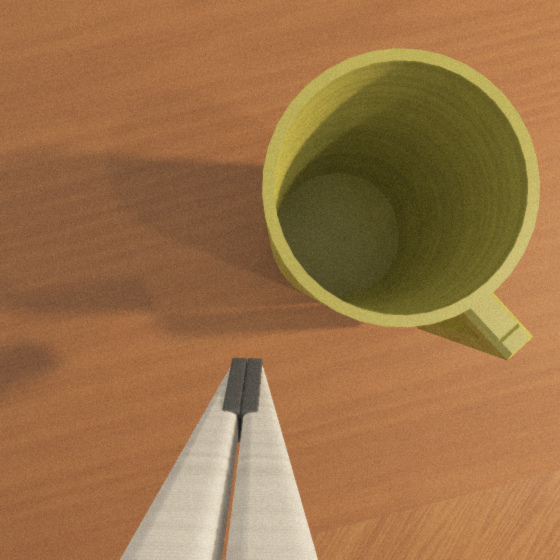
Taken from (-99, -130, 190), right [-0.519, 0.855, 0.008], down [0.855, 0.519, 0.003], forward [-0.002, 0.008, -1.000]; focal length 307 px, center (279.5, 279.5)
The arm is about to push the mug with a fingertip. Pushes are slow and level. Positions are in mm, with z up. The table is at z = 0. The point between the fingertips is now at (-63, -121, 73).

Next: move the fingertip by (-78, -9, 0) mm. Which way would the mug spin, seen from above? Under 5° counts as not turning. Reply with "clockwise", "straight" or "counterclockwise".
clockwise
